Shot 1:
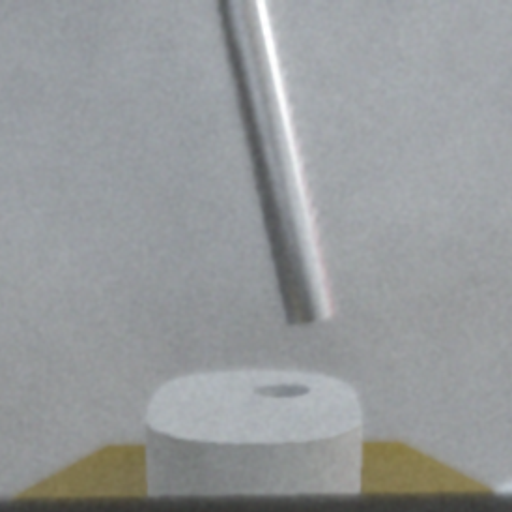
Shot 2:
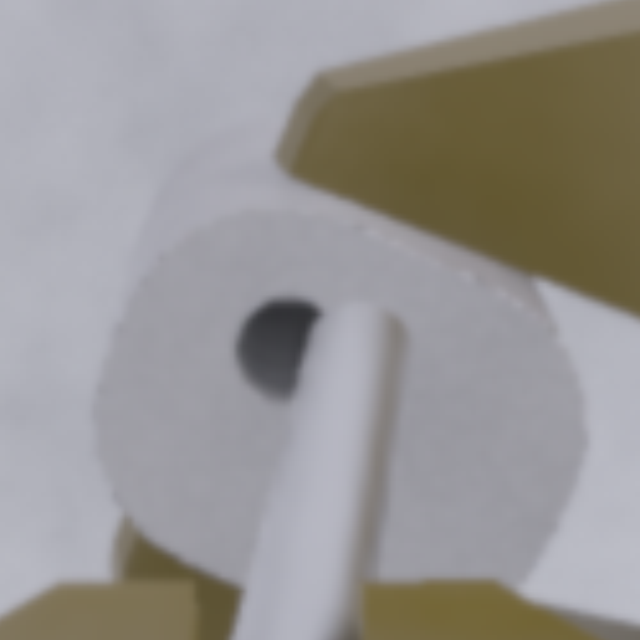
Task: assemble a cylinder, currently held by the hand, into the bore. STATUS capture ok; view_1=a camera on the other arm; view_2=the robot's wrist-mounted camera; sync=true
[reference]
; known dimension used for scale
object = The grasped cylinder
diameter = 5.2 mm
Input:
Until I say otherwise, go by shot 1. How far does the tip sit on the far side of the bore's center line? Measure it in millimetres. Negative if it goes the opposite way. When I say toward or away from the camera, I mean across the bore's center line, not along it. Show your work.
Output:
Shot 1: tip at (312, 317), bore at (281, 389)
Shot 2: tip at (360, 352), bore at (288, 351)
Let g be the gap along the axis, d the offset away from shot 1's camera, and s the offset to the right in shot 1
s ≈ 3.0 mm
In shot 1 it looks 6.7 mm out along the axis: 0.97 g + 0.26 d = 6.7
In shot 2 it looks 3.5 mm across the axis (right is positive): -0.89 d + 0.46 s = 3.5
Solving: g = 7.5 mm, d = -2.4 mm
Final answer: -2.4

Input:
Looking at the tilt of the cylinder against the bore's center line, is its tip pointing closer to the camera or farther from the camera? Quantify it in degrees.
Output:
Closer, 1°

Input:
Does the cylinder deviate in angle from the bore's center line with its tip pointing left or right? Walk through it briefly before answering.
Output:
Tip at (312, 317)
20 mm back along its center line: (262, 94)
If it were straight, that would be at (315, 87)
The difference has a component of 52.4 px left
At about 11.46 px/mm, that's 52.4 / 11.46 = 4.6 mm
Its back end leans asin(4.6 / 20) = 13° that way, so its tip points right
Final answer: Right

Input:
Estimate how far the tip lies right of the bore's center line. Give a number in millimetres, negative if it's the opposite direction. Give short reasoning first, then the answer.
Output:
Tip at (312, 317), bore at (281, 389)
Gap along the axis ≈ 7.6 mm
Pushed straight in, it lands at (311, 396)
Its miss has a component of 30.2 px right
Scale that way ≈ 10.19 px/mm
Offset = 30.2 / 10.19 = 3.0 mm
Final answer: 3.0
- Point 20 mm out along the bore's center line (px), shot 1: (281, 177)
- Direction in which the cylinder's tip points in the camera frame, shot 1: [0.23, 0.92, 0.32]
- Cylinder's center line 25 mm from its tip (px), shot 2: (308, 604)
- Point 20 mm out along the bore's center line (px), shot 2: (291, 450)
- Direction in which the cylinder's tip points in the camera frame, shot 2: [0.09, -0.52, 0.85]
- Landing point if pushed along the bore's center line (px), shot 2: (356, 320)
